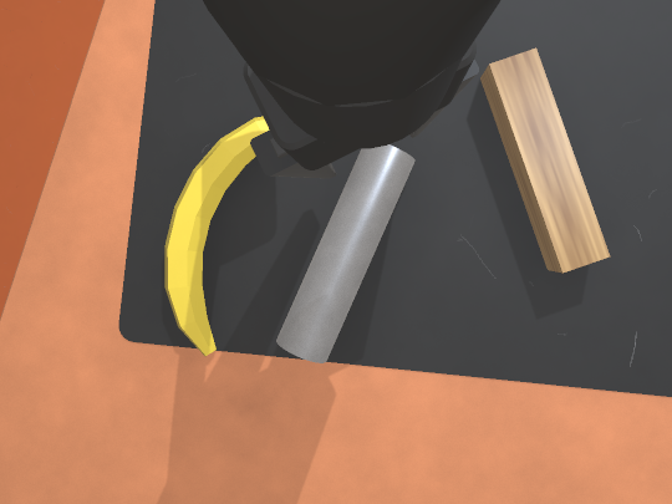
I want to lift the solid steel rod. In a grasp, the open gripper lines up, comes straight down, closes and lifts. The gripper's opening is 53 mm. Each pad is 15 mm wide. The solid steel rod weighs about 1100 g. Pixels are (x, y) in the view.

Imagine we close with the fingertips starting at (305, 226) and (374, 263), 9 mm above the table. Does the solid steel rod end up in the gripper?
Yes
